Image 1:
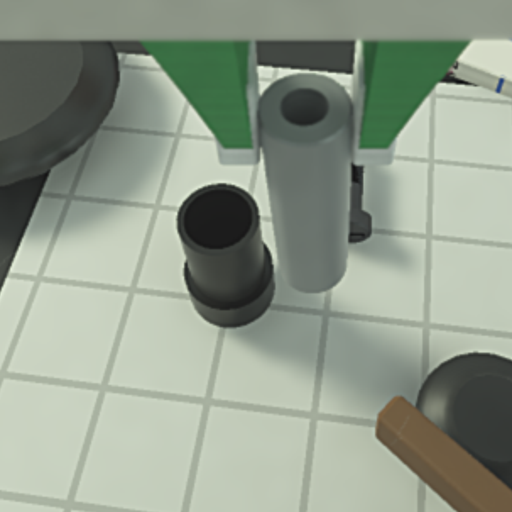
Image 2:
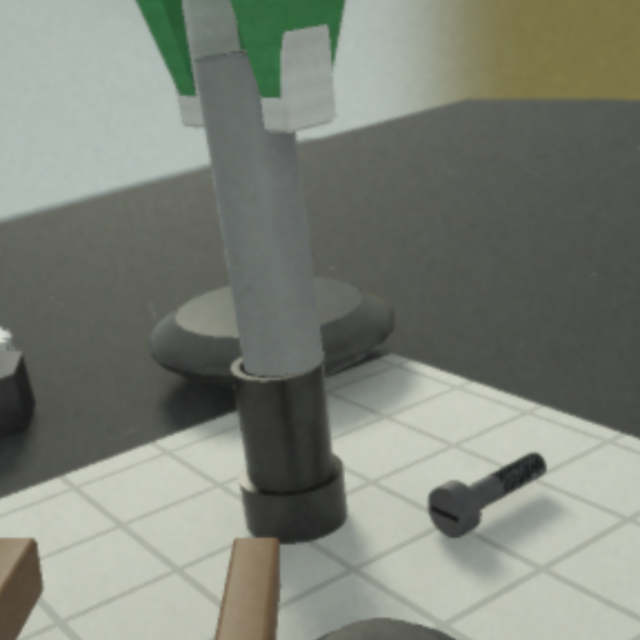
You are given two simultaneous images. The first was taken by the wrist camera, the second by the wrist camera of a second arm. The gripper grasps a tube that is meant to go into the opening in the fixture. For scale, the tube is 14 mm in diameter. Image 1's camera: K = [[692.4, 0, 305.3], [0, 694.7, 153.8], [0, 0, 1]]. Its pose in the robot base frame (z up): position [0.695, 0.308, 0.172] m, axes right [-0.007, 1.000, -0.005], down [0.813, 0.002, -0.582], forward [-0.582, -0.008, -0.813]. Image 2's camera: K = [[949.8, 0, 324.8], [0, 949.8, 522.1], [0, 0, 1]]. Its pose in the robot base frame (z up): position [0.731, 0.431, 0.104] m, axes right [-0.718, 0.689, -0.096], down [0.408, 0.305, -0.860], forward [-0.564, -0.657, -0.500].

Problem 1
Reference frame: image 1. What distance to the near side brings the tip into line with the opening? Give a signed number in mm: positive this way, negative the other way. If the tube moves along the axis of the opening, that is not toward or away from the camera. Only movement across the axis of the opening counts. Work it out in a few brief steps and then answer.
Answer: Image 1: tip at [312, 261], opening at [218, 218]
Image 2: tip at [283, 361], opening at [277, 362]
Let g be the gap along the axis, d the offset away from image 1's camera, and s the offset to the right in image 1
s ≈ 19.0 mm
In image 1 it looks -12.6 mm out along the axis: 0.52 g + 0.85 d - 0.1 s = -12.6
In image 2 it looks 0.1 mm out along the axis: 0.94 g + 0.25 d - 0.24 s = 0.1
Solving: g = 9.9 mm, d = -18.7 mm
Answer: -18.7

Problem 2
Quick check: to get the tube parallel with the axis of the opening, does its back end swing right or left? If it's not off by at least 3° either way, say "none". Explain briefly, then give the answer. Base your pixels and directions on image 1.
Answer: Tip at [312, 261]
30 mm back along its center line: [308, 178]
If it were straight, that would be at [313, 178]
The difference has a component of 4.9 px left
At about 5.99 px/mm, that's 4.9 / 5.99 = 0.8 mm
Its back end leans asin(0.8 / 30) = 2° that way, so its tip points right
Answer: none
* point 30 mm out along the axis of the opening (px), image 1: [201, 138]
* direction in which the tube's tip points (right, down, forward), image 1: [0.03, 0.58, 0.81]
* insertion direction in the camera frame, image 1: [0.01, 0.58, 0.81]
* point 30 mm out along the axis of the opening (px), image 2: [257, 212]
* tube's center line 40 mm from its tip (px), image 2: [248, 115]
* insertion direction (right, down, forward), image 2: [0.10, 0.86, 0.50]
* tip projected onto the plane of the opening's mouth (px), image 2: [290, 413]
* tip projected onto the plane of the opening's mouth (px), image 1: [312, 282]
